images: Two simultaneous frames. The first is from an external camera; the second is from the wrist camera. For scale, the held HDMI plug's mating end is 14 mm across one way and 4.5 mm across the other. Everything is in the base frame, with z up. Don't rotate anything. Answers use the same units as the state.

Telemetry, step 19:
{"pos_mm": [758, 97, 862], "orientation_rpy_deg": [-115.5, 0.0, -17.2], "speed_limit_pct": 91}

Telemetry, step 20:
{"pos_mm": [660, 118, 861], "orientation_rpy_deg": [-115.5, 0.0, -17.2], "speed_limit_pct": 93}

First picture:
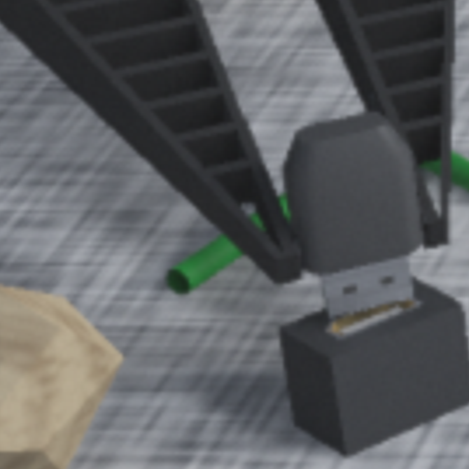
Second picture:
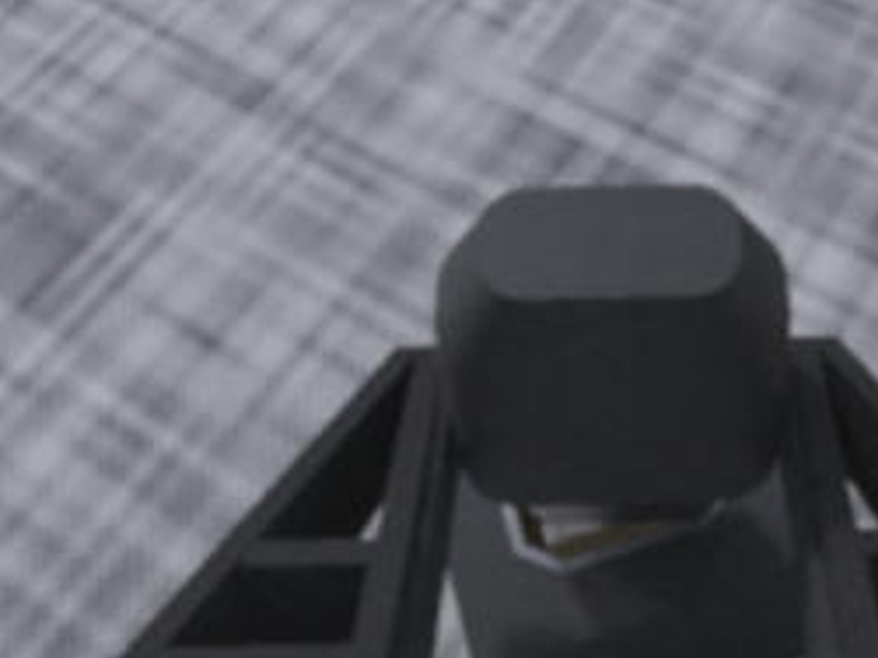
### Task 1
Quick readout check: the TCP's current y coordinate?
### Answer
118

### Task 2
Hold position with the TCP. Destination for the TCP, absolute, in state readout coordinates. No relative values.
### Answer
[660, 118, 861]

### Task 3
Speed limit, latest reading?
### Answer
93%
